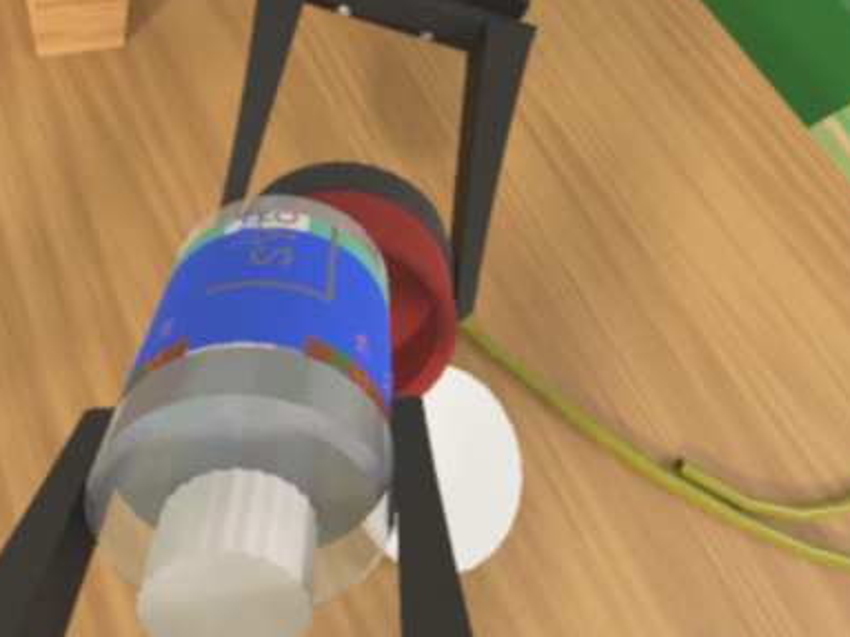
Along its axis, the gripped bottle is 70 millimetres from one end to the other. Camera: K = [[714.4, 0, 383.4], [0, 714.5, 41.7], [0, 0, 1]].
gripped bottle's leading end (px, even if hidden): (282, 281)
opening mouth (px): (336, 335)
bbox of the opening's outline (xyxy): [233, 248, 440, 414]
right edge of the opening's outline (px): (439, 344)
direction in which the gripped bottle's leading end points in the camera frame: [-0.02, -0.34, 0.94]
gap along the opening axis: 11.5 mm
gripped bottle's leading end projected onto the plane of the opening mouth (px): (287, 251)
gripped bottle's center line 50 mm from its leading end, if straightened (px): (247, 479)
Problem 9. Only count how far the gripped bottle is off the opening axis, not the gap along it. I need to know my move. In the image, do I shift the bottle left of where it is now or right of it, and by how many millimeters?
Right of it, 14.6 mm
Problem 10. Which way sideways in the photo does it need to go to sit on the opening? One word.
right
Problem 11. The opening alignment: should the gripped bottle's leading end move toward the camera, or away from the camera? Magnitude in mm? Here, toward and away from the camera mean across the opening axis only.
away, 24.4 mm
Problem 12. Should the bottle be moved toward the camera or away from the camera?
away from the camera
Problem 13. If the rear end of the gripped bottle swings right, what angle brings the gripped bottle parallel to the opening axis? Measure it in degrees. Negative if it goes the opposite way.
0
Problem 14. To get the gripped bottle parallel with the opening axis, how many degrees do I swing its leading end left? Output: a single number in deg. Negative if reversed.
0
